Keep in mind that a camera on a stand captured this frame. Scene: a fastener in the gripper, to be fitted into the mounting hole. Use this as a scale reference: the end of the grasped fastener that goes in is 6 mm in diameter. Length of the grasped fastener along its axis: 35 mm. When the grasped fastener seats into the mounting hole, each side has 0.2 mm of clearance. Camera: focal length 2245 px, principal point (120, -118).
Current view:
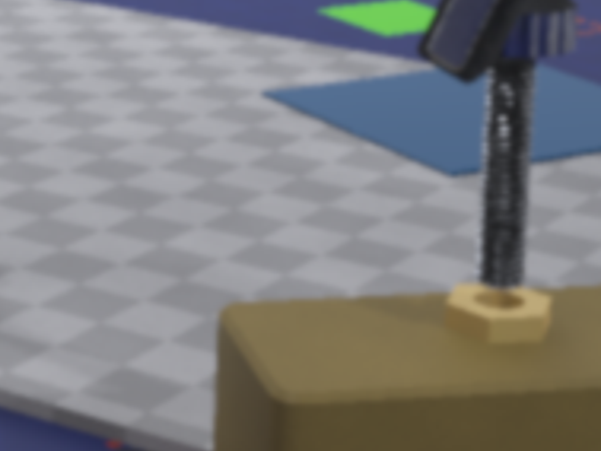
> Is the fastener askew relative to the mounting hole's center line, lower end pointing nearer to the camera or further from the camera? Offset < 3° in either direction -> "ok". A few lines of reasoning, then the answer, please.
Lower end at (499, 282)
30 mm back along its center line: (513, 38)
If it were straight, that would be at (513, 38)
The difference has a component of 0.0 px nearer to the camera
At about 1.98 px/mm, that's 0.0 / 1.98 = 0.0 mm
Its top leans asin(0.0 / 30) = 0° that way
Answer: ok
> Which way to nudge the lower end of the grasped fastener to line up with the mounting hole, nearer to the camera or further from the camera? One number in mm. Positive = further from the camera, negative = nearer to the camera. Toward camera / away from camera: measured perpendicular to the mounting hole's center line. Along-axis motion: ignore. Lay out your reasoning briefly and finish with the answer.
Lower end at (499, 282), mounting hole at (499, 300)
Gap along the axis ≈ 3.9 mm
Pushed straight in, it lands at (497, 313)
Its miss has a component of 13.8 px nearer to the camera
Scale that way ≈ 2.88 px/mm
Offset = 13.8 / 2.88 = 4.8 mm
Answer: 4.8
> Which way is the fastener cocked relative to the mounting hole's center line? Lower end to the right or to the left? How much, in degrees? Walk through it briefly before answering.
Lower end at (499, 282)
30 mm back along its center line: (513, 38)
If it were straight, that would be at (513, 38)
The difference has a component of 0.2 px to the left
At about 8.67 px/mm, that's 0.2 / 8.67 = 0.0 mm
Its top leans asin(0.0 / 30) = 0° that way
Answer: 0°
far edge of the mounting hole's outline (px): (499, 291)
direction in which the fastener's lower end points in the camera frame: [-0.03, 0.98, 0.17]
